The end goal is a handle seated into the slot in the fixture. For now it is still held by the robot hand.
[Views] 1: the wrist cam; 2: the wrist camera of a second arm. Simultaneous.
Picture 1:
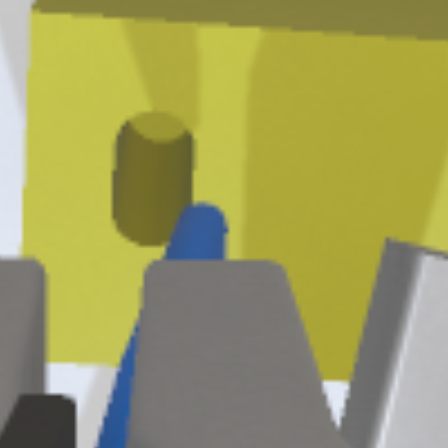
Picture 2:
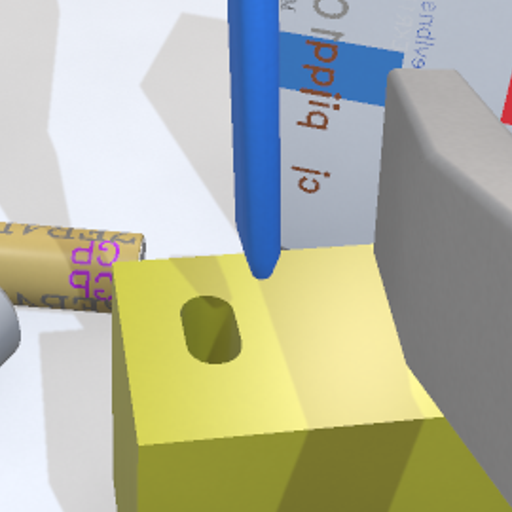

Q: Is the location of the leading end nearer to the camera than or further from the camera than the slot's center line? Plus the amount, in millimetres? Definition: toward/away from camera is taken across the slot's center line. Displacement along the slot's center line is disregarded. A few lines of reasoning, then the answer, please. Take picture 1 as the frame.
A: Picture 1: leading end at x=206, y=244, slot at x=152, y=179
Picture 2: leading end at x=258, y=264, slot at x=210, y=328
Let g be the gap along the axis, d the offset away from picture 1's camera, and s the offset to the right in picture 1
s ≈ 4.8 mm
In picture 1 it looks 4.7 mm out along the axis: 0.27 g + 0.96 d - 0.04 s = 4.7
In picture 2 it looks 7.8 mm out along the axis: 0.71 g - 0.69 d + 0.15 s = 7.8
Solving: g = 11.7 mm, d = 1.8 mm
Answer: further, 1.8 mm

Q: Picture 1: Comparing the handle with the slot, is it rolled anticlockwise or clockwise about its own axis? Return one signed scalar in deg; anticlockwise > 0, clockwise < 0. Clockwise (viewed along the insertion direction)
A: 3
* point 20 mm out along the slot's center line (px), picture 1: x=145, y=251
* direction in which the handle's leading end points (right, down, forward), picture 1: [0.09, -0.37, 0.93]
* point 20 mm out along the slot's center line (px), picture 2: x=219, y=201
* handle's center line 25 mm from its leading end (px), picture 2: x=254, y=81
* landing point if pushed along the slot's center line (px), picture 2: x=251, y=335
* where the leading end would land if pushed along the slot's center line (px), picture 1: x=207, y=203

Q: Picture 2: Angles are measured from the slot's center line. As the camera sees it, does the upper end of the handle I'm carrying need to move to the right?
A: Yes

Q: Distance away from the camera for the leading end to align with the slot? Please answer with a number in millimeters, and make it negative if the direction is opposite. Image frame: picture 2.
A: 0.6
